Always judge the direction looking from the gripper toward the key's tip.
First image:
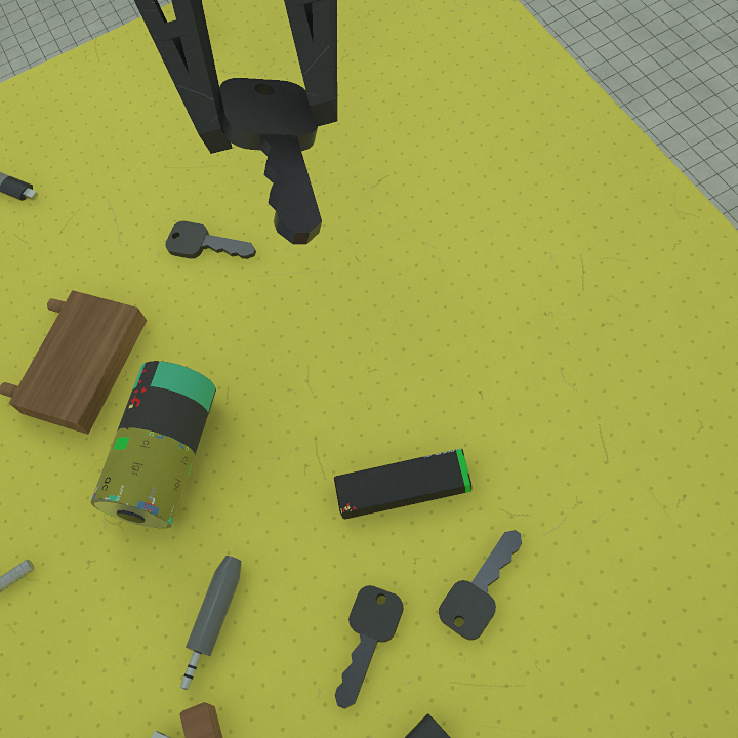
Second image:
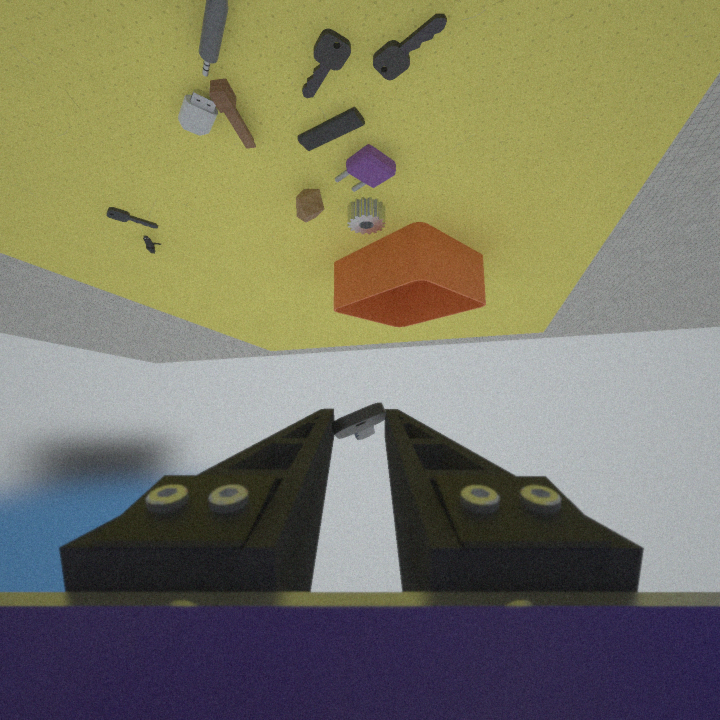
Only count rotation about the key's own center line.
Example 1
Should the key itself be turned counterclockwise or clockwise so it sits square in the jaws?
Clockwise
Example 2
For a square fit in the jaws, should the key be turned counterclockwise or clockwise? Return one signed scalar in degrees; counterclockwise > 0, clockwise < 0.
-23
